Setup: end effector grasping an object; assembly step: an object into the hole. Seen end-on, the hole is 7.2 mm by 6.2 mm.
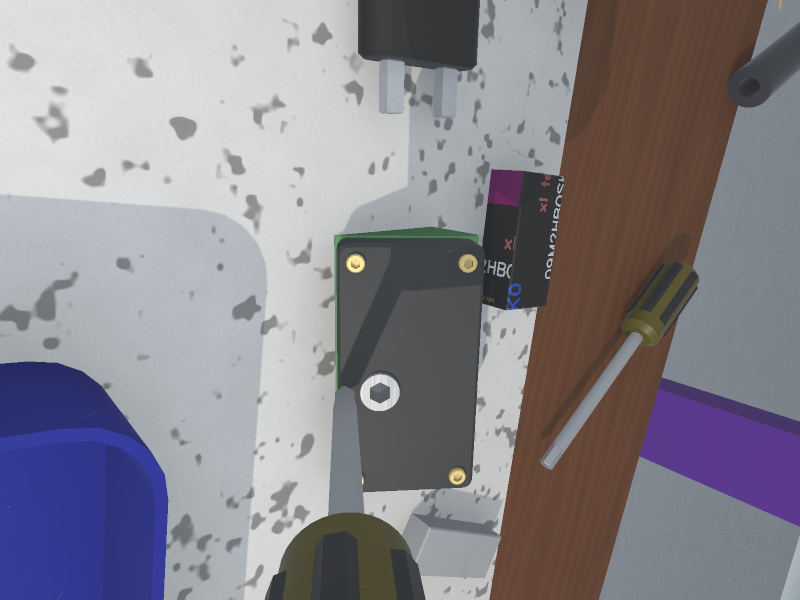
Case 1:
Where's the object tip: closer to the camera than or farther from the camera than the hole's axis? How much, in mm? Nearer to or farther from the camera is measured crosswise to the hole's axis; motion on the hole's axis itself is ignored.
Closer, 2 mm

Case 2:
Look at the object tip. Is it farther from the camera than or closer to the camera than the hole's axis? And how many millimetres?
Closer, 2 mm

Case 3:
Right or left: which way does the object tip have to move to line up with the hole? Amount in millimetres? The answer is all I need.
Right, 11 mm

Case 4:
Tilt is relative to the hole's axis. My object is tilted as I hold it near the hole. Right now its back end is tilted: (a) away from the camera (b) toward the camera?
b

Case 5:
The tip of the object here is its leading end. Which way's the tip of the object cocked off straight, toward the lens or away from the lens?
Away
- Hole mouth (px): [380, 393]
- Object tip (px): [344, 395]
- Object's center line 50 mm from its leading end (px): [345, 466]
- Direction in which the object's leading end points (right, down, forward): [-0.11, -0.13, 0.98]
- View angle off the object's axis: 17°
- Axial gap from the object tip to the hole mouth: 4 mm
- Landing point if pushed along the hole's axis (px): [344, 390]
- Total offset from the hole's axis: 11 mm
